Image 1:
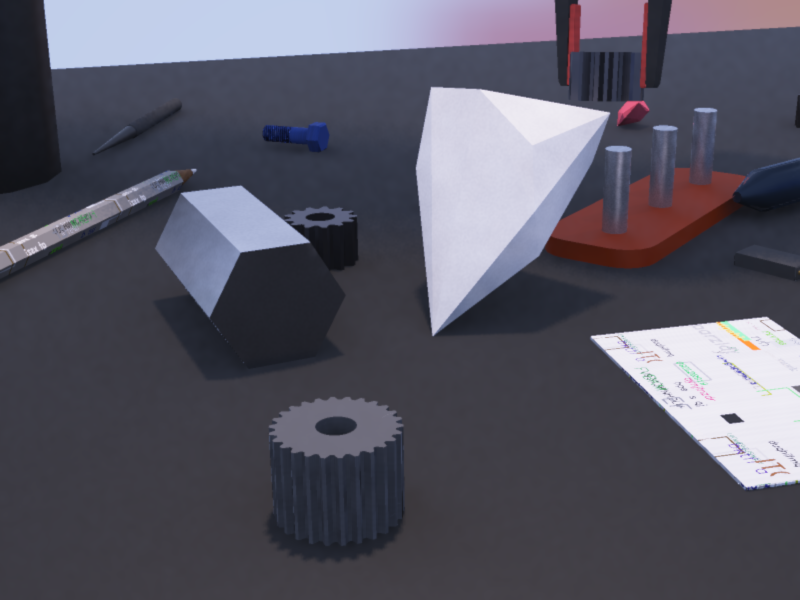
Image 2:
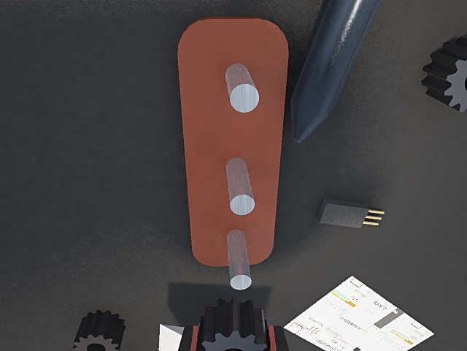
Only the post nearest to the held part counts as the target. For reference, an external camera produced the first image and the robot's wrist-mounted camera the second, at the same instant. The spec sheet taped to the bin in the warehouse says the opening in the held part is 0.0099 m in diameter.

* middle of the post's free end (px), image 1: x=618, y=148
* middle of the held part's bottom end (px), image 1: x=605, y=100
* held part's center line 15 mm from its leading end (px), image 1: x=607, y=53
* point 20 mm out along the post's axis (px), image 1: x=621, y=88
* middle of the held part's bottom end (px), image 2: x=233, y=322
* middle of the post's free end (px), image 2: x=240, y=282
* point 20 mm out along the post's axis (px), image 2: x=245, y=325
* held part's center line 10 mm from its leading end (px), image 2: x=233, y=345
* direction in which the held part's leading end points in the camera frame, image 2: [0.00, -0.37, 0.93]
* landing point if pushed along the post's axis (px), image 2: x=230, y=288
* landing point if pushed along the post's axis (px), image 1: x=603, y=149
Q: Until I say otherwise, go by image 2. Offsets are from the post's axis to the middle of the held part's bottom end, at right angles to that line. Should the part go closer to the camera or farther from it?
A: Closer
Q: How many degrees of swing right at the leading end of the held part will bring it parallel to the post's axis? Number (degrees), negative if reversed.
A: -3.3
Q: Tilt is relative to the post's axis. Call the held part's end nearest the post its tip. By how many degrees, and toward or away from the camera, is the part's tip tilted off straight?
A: 8.4 degrees, away from the camera.
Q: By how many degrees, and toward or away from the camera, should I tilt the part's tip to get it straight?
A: 8.4 degrees, toward the camera.
